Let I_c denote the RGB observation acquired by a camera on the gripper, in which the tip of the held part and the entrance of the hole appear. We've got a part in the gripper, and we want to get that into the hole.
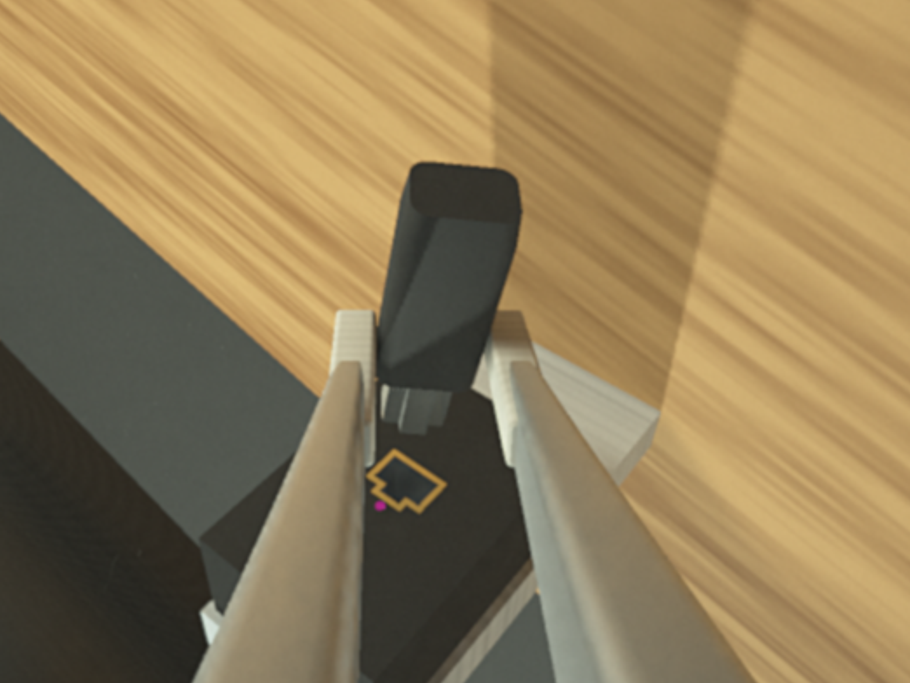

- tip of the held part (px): (411, 410)
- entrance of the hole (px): (406, 480)
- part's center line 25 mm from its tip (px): (432, 325)
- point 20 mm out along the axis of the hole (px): (407, 418)
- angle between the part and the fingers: 67°
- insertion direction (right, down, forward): [0.00, 0.73, 0.68]
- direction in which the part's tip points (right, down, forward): [-0.12, 0.68, 0.73]
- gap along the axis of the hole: 24 mm
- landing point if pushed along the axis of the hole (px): (409, 484)
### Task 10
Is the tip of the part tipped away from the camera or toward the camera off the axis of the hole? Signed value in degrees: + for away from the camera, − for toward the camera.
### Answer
+4
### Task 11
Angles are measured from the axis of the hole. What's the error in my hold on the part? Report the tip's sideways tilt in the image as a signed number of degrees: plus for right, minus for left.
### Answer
-7°
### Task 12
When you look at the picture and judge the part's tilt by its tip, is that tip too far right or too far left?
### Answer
The tip is too far left.
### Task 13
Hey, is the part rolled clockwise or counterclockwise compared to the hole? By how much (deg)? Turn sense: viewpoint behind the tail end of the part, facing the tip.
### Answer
40° counterclockwise
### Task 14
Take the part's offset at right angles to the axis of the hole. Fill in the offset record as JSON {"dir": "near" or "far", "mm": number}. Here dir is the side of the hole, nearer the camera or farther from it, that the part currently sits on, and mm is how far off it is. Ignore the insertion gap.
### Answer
{"dir": "near", "mm": 1}
